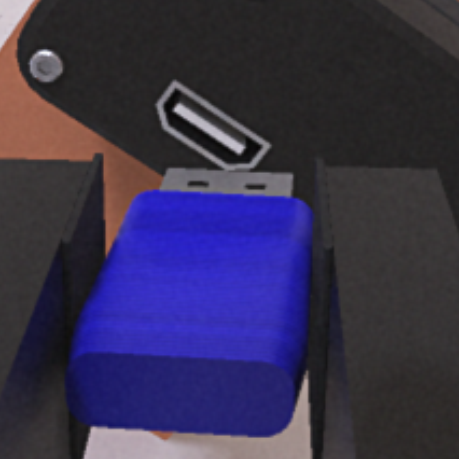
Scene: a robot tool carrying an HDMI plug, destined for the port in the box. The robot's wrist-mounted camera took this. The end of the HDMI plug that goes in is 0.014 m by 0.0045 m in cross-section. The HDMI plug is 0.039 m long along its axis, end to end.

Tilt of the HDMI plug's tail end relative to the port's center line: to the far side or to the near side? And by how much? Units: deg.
near side, 2°
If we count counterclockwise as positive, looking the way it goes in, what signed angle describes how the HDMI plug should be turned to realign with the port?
-35°
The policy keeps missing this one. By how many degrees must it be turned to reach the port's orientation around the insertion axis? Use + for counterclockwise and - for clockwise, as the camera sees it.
-35°
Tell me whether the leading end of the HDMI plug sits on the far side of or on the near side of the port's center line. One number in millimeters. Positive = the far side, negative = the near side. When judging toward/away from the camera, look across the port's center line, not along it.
-5
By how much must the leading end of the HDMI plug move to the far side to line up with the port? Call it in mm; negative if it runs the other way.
+5
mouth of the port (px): (209, 131)
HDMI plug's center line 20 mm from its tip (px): (209, 274)
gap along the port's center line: 27 mm
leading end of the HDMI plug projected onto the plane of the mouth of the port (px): (237, 101)
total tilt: 4°
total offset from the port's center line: 6 mm
